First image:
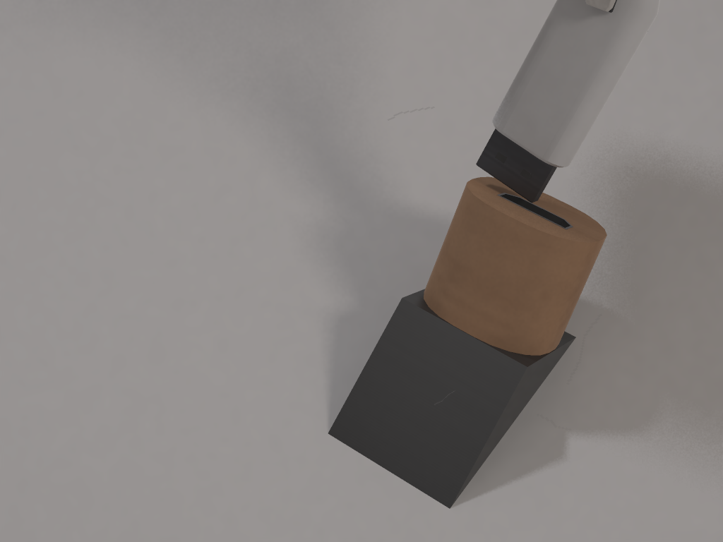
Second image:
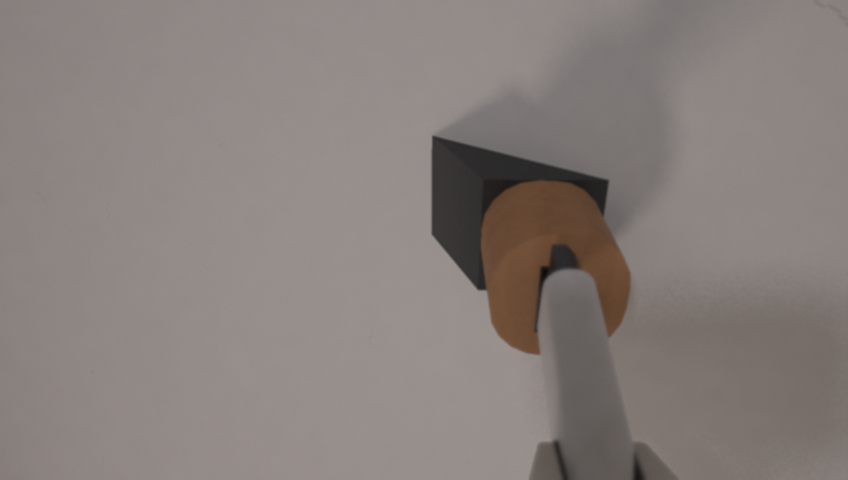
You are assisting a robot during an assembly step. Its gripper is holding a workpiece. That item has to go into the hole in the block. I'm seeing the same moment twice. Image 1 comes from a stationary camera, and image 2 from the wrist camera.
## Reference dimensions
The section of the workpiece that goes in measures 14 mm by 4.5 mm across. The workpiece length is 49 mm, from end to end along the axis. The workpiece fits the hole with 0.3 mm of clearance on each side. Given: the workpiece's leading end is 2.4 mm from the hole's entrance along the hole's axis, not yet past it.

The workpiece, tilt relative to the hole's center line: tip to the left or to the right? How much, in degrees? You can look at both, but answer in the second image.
5 deg right
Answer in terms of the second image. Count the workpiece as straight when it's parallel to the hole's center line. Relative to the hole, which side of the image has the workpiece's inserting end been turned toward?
Right
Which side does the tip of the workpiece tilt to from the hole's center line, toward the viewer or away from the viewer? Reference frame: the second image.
toward
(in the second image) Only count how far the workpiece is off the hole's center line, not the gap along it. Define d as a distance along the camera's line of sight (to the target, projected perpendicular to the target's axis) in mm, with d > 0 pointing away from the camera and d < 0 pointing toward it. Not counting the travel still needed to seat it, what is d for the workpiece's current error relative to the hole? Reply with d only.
-7
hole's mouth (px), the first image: [536, 210]
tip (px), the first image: [508, 182]
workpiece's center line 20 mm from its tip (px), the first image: [556, 96]
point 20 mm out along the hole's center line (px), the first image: [575, 116]
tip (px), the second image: [559, 273]
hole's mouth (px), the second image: [552, 300]
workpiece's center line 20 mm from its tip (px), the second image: [572, 351]
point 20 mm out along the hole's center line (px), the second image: [572, 365]
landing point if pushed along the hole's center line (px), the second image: [557, 266]
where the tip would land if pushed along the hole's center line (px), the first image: [503, 193]
